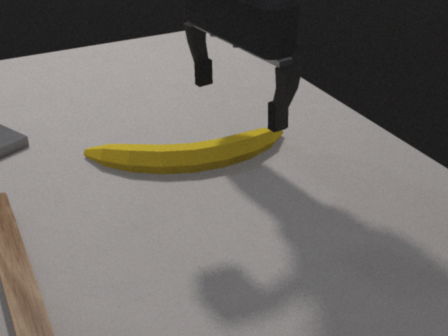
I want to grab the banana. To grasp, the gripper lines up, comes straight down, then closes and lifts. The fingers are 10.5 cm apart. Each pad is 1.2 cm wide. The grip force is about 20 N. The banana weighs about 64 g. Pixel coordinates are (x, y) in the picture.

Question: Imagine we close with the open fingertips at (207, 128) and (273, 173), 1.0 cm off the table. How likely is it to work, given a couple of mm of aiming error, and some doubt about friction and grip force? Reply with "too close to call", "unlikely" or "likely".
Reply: too close to call
